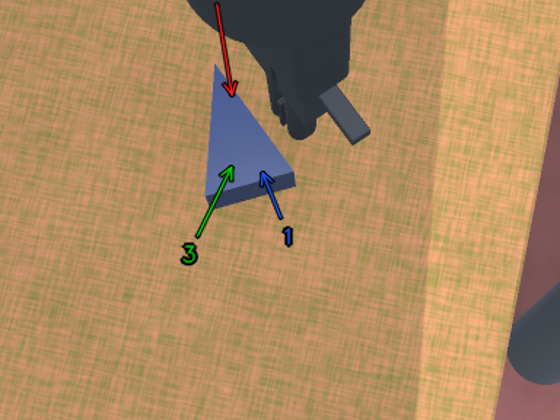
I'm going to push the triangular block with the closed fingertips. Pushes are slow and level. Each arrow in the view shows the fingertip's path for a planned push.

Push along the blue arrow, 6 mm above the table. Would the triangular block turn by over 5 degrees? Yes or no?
Yes

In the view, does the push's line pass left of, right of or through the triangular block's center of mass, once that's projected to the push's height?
Right of it

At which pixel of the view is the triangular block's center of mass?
(240, 151)

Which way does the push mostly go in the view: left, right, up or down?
up

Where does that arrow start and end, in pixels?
From (280, 218) to (262, 173)
